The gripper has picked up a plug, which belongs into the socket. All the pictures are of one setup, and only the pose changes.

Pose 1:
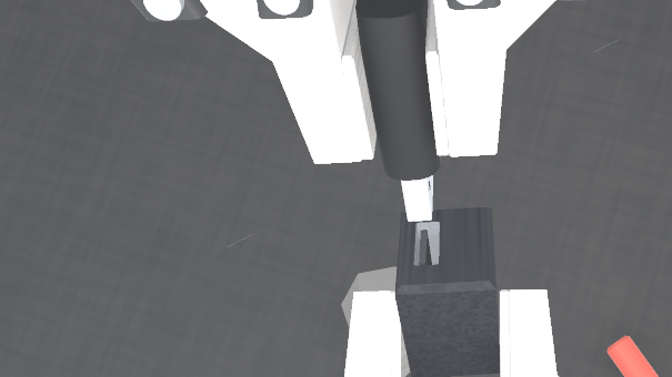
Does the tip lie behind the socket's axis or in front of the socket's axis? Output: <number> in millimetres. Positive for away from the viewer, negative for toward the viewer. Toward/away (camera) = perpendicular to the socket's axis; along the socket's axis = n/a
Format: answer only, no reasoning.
0.0

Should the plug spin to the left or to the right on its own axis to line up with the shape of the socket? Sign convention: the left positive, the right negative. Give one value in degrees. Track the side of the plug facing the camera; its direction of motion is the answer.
0

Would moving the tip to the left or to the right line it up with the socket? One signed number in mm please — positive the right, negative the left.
0.0

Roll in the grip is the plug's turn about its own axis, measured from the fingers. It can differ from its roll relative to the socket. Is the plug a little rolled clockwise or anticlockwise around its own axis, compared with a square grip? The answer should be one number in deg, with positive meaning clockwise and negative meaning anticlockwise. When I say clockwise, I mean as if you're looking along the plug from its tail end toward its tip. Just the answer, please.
0
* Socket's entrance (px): (427, 243)
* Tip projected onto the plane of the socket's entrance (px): (427, 243)

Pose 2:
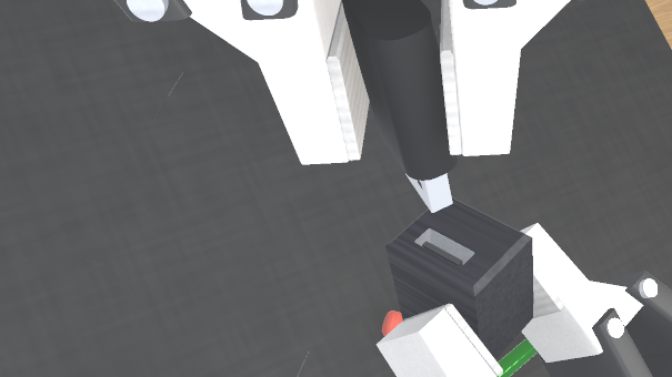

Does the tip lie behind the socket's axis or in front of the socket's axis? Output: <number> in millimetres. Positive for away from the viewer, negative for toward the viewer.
3.2

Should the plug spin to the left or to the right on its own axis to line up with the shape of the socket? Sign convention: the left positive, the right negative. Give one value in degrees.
-24

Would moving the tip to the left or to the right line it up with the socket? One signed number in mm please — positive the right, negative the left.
1.3

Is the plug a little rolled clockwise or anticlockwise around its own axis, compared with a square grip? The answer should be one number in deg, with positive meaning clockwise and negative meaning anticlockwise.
-27
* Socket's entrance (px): (444, 247)
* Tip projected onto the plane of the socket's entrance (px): (436, 237)

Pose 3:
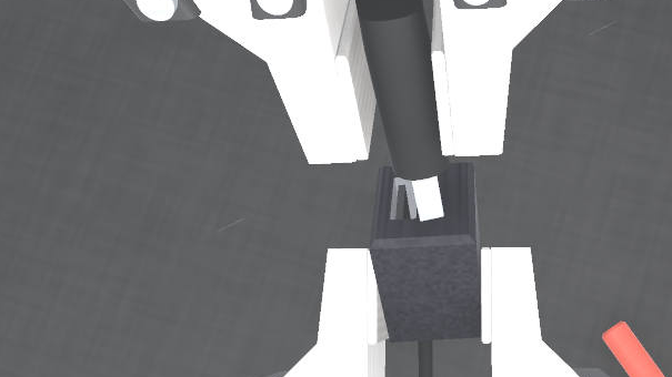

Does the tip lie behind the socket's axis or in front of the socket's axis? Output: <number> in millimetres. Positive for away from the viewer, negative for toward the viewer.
-1.7

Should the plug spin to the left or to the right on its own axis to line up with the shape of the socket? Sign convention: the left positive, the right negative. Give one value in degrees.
10

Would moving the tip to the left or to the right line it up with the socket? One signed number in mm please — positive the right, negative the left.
-4.2

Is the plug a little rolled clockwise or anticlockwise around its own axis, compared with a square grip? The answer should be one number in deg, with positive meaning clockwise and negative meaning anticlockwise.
-10
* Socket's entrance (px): (404, 197)
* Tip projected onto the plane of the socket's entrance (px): (427, 200)

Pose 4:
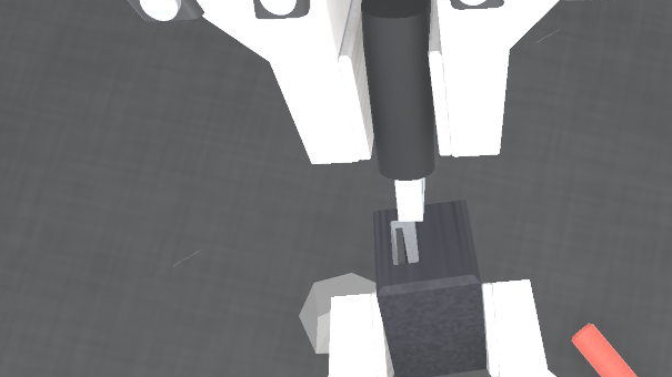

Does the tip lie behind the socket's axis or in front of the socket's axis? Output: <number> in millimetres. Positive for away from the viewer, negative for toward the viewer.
2.3

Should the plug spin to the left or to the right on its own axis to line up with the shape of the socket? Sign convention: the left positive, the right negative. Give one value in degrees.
-6

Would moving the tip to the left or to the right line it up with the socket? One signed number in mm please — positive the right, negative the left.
-2.7

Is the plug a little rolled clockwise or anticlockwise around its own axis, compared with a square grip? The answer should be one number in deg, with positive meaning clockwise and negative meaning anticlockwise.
0
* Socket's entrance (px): (404, 241)
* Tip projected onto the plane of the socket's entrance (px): (416, 230)

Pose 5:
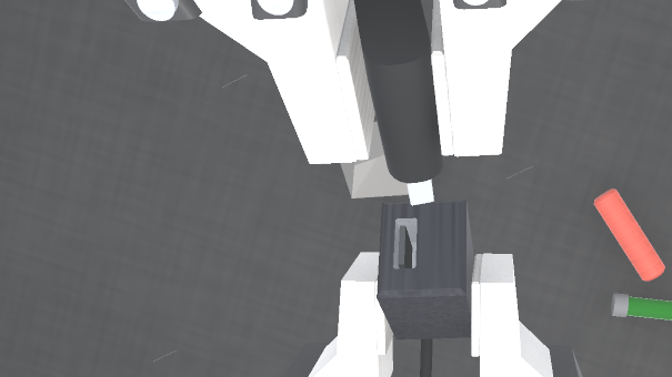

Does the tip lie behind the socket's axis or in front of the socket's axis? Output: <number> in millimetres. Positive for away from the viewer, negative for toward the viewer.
1.2

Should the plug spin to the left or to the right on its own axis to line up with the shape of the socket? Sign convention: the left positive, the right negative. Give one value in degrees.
11

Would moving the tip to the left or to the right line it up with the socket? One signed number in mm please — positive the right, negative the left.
-6.0

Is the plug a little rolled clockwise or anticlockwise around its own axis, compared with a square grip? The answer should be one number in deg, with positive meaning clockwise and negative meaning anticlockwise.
-10
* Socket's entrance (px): (405, 242)
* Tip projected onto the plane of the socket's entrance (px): (430, 231)

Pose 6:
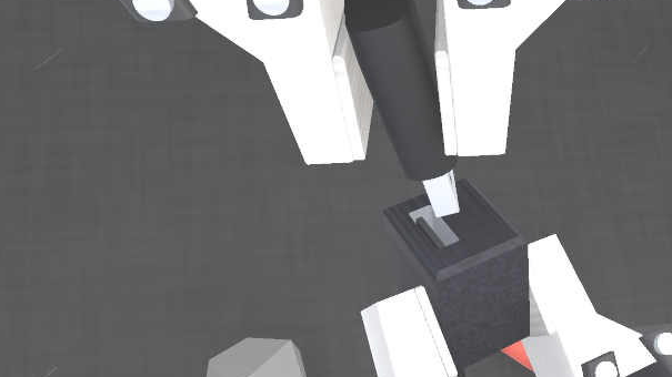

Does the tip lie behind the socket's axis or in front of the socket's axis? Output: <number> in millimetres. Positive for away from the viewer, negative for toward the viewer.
4.0

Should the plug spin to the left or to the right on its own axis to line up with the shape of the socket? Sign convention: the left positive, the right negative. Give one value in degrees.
-22

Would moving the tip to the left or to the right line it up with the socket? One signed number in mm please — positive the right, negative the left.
-3.0

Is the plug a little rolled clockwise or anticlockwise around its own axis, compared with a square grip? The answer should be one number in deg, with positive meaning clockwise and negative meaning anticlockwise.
-6
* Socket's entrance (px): (433, 226)
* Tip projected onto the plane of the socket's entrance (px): (447, 210)

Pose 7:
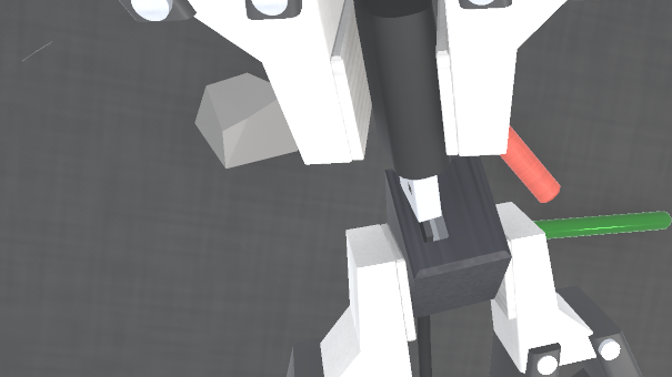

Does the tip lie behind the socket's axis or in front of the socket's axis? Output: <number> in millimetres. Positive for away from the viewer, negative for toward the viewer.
1.0

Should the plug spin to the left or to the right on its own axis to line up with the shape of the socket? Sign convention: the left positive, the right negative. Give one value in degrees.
4

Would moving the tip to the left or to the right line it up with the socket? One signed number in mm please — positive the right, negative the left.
1.6

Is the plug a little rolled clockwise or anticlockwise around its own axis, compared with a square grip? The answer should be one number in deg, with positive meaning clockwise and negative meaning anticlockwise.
-20
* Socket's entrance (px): (428, 211)
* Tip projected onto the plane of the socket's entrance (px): (420, 206)

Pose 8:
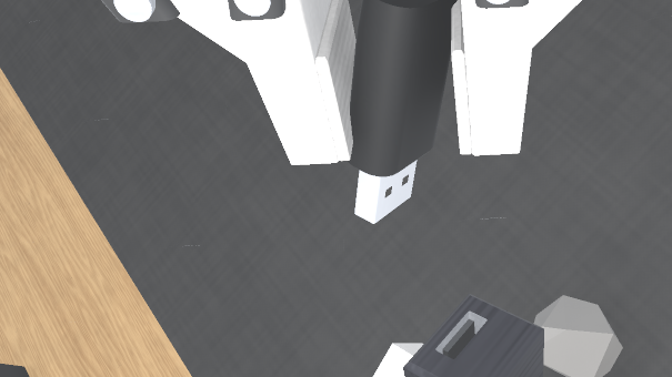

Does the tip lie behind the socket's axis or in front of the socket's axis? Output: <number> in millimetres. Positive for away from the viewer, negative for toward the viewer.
9.5

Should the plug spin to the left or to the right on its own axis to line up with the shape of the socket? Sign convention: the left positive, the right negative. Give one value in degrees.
4

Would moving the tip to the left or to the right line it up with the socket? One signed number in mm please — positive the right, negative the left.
11.6

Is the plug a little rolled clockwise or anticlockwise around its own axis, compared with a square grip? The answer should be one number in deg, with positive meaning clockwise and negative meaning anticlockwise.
31
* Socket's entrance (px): (461, 334)
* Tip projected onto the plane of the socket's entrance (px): (402, 308)
